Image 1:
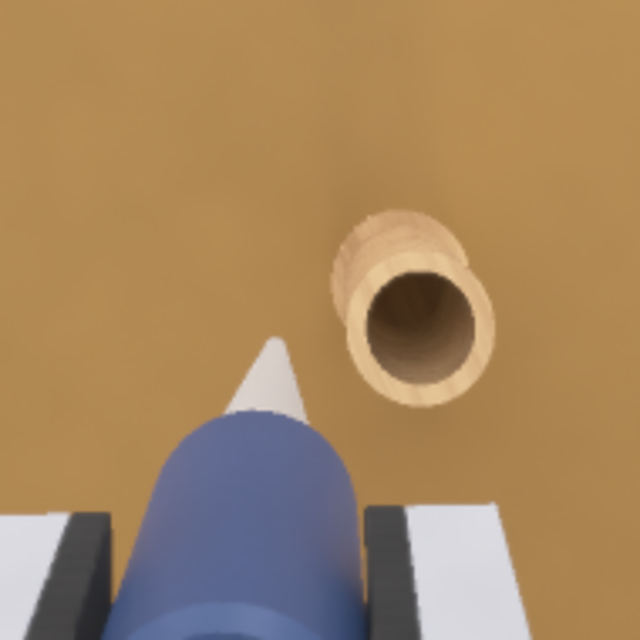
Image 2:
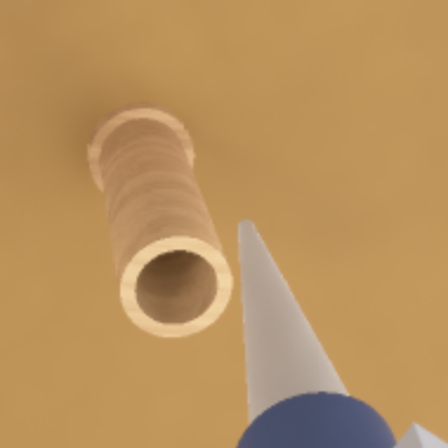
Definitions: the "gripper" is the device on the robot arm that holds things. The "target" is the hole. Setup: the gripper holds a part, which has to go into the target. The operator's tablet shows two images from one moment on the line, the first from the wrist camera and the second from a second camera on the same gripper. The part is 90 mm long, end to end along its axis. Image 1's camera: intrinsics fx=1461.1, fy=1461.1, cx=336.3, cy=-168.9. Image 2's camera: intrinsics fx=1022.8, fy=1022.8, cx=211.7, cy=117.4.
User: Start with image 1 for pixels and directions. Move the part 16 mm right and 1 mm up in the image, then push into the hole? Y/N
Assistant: No. Swing the part's rear end 5° up in the image, pivoting on its tip. Then make that move, and guide it straight in.
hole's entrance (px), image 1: (420, 327)
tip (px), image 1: (275, 348)
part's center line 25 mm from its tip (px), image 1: (267, 410)
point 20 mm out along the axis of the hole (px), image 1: (431, 352)
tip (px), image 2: (245, 226)
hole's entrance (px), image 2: (176, 287)
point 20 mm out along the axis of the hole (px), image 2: (196, 360)
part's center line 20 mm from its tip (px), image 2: (264, 292)
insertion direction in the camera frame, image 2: [-0.16, -0.33, 0.93]
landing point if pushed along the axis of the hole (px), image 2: (233, 200)
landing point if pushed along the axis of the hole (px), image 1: (278, 337)
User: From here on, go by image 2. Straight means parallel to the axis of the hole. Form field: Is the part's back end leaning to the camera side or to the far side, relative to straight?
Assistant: The back end leans 3° to the camera side.
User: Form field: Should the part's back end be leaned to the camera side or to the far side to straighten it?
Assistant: The back end should be leaned 3° to the far side.
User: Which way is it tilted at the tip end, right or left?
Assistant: right
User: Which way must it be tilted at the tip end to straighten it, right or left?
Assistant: left
